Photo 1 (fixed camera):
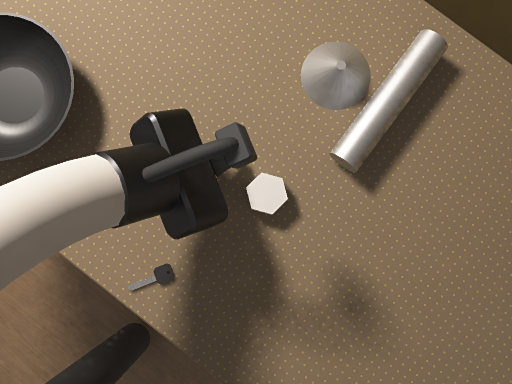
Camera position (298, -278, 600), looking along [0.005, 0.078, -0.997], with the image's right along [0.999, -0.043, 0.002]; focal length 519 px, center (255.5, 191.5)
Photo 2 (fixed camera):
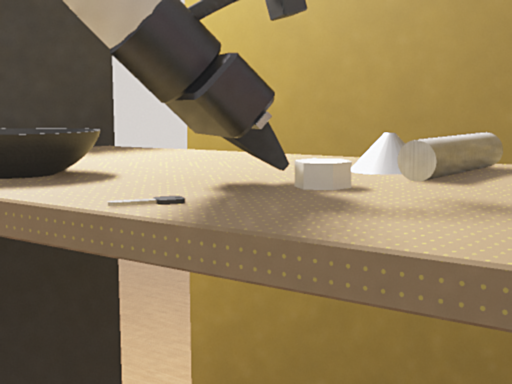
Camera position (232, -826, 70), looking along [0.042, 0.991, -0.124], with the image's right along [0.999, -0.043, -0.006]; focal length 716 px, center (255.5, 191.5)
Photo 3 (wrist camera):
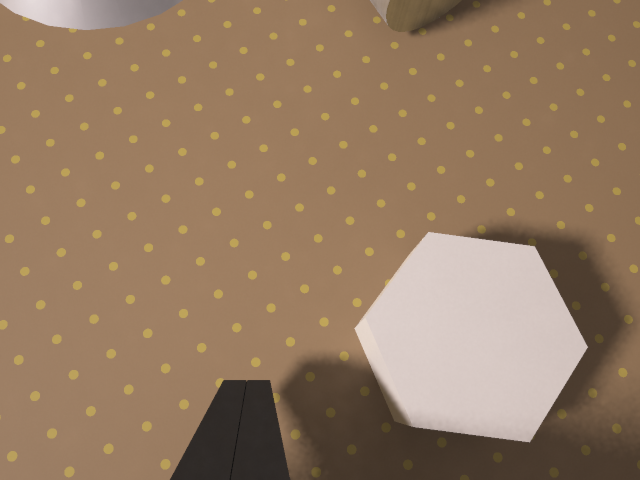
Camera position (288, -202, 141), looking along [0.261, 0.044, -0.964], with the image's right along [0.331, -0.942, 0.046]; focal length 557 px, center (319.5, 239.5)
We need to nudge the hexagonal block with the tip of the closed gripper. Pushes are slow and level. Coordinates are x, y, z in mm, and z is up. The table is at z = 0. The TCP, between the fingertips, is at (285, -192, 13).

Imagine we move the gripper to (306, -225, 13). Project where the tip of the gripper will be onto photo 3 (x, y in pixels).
(415, 350)

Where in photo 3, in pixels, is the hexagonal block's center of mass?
(461, 337)

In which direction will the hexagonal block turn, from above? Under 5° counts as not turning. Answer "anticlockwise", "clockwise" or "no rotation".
no rotation
